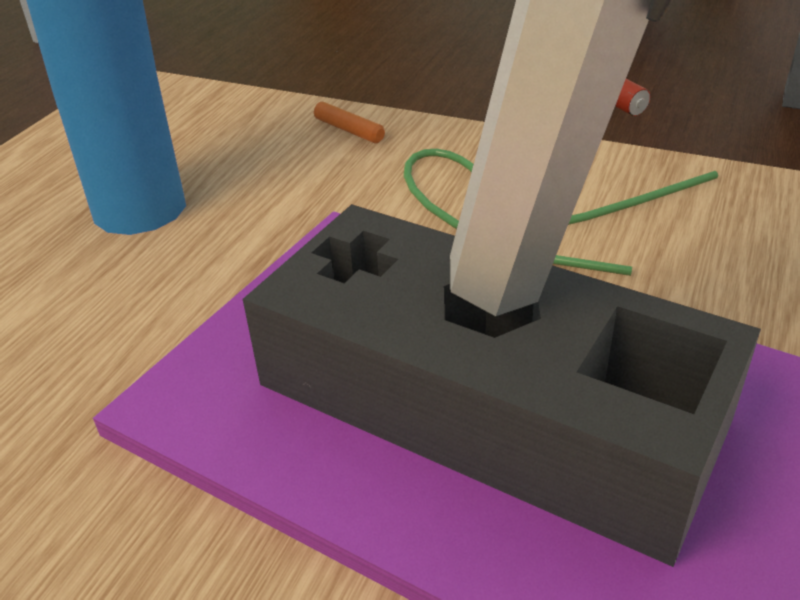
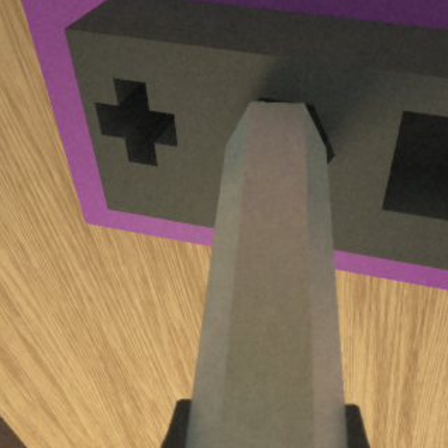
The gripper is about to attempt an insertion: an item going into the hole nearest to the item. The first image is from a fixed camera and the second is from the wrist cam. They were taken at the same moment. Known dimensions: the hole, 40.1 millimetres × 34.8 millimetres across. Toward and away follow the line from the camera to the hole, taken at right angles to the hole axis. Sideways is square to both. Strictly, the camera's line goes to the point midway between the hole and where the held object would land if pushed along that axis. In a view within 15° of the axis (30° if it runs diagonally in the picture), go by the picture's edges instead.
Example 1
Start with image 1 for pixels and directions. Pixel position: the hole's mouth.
(491, 301)
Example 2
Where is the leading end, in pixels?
(493, 278)
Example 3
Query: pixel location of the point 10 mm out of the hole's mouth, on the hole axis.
(491, 280)
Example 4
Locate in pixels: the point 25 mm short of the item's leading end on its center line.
(509, 229)
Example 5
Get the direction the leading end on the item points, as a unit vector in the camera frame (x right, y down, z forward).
[-0.13, 0.66, 0.74]
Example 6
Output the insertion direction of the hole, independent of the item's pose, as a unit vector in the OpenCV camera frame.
[0.04, 0.77, 0.63]
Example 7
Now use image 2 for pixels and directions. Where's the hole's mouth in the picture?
(284, 147)
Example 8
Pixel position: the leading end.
(276, 146)
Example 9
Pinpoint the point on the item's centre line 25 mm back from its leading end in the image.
(274, 185)
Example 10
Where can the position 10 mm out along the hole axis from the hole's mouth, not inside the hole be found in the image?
(277, 160)
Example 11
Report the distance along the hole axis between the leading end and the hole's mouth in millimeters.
8 mm
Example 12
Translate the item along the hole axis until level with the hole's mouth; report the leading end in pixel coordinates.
(281, 136)
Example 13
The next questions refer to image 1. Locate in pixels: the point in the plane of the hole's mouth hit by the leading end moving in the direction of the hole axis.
(492, 294)
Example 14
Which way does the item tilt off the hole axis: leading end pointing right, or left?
left
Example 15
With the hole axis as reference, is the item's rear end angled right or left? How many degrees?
11.0 degrees right
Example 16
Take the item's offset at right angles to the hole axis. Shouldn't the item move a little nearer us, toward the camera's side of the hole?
Yes
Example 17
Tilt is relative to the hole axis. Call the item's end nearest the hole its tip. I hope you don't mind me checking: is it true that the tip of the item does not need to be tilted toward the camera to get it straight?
No
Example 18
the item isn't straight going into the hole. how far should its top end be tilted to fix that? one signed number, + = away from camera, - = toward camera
+7.9°
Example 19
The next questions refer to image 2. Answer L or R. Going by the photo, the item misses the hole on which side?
L
